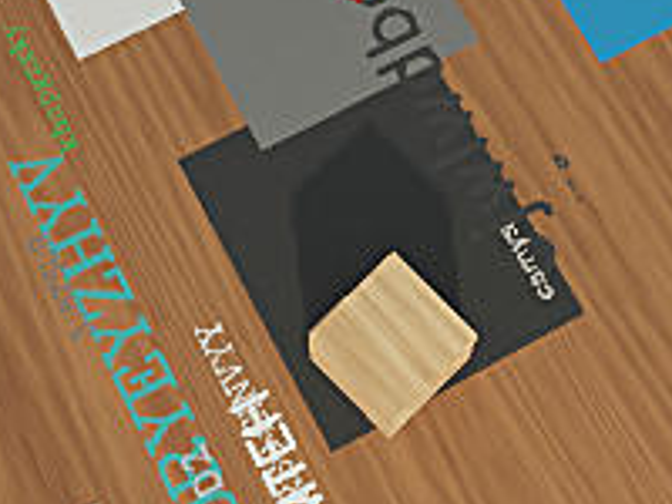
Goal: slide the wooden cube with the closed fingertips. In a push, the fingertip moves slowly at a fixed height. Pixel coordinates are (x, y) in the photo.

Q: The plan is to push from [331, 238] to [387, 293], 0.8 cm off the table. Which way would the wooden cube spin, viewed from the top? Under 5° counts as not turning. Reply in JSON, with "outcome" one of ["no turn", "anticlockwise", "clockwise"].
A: {"outcome": "clockwise"}
